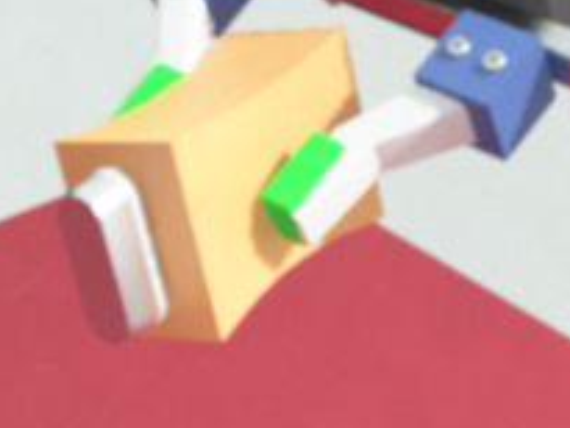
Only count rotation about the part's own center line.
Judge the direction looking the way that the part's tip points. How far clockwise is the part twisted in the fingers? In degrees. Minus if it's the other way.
+19.2
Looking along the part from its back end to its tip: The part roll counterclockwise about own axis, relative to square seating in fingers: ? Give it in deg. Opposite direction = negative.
-19.2
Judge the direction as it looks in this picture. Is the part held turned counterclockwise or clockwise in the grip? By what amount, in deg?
counterclockwise, 19.2°
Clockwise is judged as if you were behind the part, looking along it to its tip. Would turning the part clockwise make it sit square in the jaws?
no
